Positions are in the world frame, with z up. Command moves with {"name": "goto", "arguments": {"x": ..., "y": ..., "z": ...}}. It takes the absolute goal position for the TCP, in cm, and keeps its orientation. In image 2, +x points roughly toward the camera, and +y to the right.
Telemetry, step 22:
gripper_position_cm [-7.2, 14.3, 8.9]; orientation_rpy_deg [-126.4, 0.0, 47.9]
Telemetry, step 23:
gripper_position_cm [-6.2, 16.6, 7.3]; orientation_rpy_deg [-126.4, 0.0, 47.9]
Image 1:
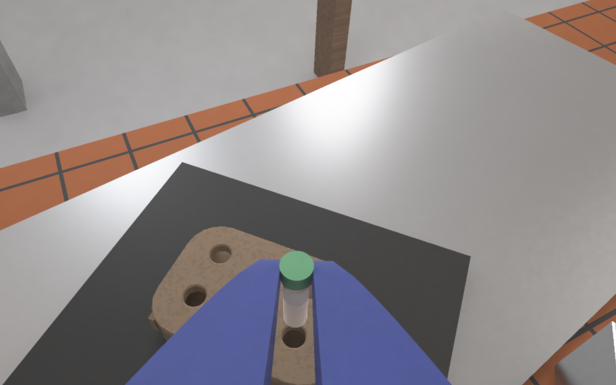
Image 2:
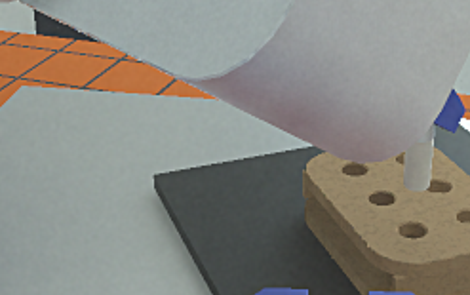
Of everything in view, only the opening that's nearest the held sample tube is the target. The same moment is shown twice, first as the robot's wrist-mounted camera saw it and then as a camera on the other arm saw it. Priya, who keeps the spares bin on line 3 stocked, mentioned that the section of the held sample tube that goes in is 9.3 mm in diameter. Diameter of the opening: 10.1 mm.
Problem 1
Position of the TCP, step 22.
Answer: [-7.2, 14.3, 8.9]
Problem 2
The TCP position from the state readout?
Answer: [-6.2, 16.6, 7.3]
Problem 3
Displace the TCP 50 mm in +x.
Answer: {"name": "goto", "arguments": {"x": -1.2, "y": 16.6, "z": 7.3}}
